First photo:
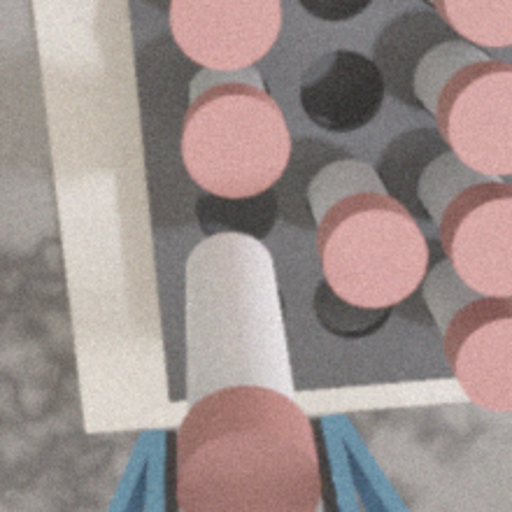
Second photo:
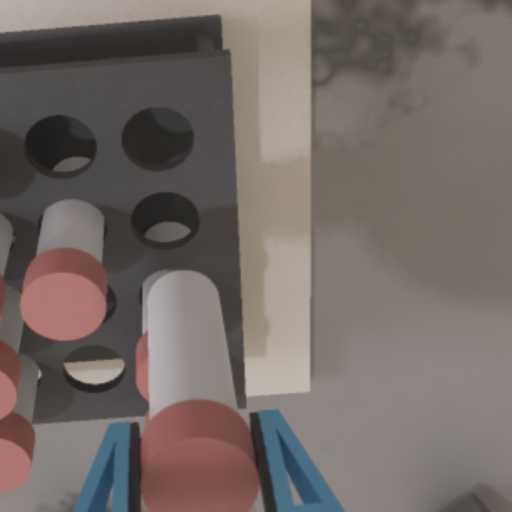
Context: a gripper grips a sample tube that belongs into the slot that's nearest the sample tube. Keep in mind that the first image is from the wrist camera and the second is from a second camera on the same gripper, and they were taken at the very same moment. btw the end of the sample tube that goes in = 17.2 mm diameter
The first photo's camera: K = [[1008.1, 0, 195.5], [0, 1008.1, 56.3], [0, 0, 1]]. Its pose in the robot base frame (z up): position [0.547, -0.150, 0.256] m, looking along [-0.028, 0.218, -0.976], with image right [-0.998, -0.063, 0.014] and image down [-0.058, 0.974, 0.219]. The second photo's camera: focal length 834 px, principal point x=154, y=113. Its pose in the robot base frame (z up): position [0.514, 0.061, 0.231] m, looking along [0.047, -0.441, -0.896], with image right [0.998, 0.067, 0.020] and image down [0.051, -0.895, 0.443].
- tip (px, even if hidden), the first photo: x=229, y=268
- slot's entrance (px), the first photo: x=236, y=208
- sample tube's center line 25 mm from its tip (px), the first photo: x=235, y=344
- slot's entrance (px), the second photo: x=165, y=221
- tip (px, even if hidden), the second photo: x=183, y=299
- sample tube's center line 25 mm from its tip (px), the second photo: x=189, y=363
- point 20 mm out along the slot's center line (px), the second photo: x=167, y=265
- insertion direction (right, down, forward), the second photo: [-0.02, -0.44, 0.90]
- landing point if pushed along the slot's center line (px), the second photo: x=177, y=222
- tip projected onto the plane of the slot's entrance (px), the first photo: x=222, y=207

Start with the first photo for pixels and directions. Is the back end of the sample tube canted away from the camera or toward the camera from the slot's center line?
away

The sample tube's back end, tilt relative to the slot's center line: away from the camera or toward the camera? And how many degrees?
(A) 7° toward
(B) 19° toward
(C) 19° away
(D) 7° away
D

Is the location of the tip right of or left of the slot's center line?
left

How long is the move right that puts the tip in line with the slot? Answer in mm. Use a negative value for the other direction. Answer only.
+3

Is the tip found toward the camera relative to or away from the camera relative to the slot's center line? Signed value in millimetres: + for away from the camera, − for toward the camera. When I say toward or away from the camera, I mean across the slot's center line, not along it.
-1
